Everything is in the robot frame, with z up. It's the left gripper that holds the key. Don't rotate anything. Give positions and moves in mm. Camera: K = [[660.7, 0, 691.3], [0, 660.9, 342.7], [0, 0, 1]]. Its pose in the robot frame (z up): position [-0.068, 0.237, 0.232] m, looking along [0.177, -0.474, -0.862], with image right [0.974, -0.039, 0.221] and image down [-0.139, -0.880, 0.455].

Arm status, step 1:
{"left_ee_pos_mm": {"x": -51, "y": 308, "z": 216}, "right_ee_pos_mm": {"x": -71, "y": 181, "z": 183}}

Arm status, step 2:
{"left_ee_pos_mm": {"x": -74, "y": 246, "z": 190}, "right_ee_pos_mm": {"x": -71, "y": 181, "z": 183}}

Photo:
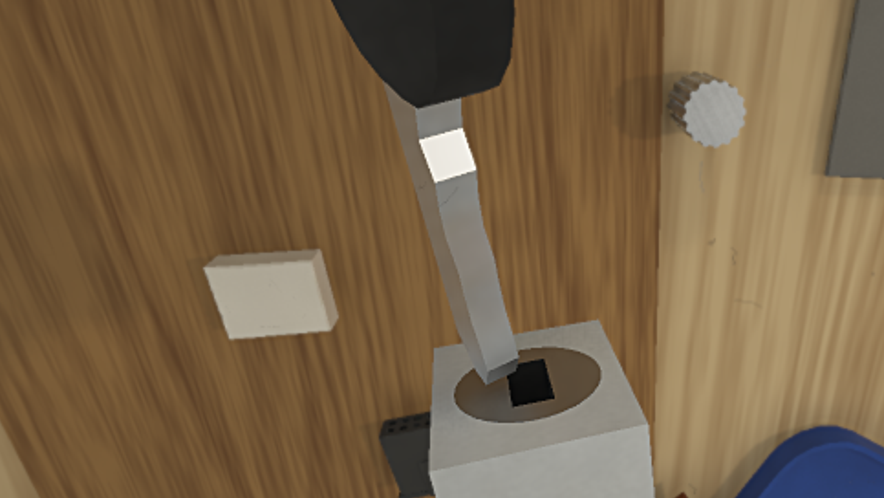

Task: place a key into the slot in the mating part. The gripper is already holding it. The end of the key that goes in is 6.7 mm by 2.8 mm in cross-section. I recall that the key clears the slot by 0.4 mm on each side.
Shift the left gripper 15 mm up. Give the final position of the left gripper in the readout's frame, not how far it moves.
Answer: {"x": -74, "y": 246, "z": 205}

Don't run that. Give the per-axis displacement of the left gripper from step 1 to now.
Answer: {"x": -23, "y": -62, "z": -26}

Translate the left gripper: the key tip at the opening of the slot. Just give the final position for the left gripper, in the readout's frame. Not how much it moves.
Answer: {"x": -71, "y": 245, "z": 191}
